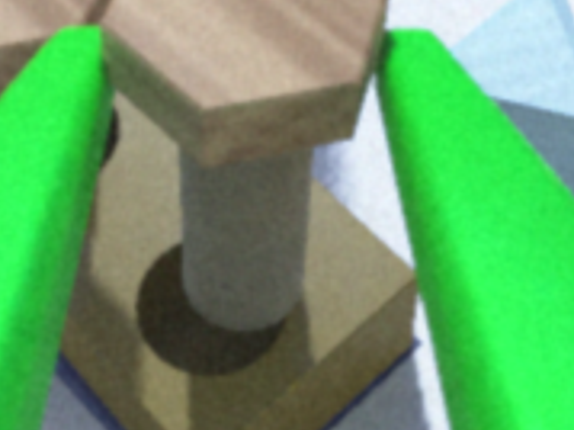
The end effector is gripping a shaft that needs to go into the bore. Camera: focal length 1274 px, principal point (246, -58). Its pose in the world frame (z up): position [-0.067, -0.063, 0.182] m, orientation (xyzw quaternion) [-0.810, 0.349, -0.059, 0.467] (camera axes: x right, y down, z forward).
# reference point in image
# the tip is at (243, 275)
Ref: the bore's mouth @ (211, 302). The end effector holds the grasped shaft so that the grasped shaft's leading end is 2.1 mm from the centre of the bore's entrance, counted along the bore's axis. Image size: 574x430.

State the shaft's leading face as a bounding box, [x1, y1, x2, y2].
[183, 223, 303, 330]

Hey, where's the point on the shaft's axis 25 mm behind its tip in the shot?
(245, 164)

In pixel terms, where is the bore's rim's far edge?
(204, 234)

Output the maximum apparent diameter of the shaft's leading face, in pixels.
120

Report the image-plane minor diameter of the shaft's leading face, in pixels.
106

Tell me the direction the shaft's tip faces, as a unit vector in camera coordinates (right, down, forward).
[-0.01, 0.71, 0.70]

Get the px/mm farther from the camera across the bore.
6.9

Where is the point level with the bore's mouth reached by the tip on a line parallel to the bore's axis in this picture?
(244, 282)

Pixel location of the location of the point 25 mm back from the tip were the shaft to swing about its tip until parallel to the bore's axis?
(233, 173)

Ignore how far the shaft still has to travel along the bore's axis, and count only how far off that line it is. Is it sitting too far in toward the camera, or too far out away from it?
Too far out away from it

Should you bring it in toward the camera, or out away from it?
In toward the camera

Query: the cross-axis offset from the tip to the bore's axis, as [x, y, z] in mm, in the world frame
[-5.1, 0.8, 0.2]

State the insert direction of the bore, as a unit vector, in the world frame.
[0.00, 0.28, -0.96]

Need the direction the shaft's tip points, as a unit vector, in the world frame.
[-0.08, 0.28, -0.96]

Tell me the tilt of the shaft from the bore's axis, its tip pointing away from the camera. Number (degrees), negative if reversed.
-2

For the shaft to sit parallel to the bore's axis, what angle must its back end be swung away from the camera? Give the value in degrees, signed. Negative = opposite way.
-2

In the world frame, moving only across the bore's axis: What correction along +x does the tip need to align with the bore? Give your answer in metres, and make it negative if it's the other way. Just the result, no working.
-0.0051

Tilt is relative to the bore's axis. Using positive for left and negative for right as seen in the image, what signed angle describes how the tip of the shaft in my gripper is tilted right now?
4°

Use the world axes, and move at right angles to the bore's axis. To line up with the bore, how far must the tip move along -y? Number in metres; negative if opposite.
-0.0008
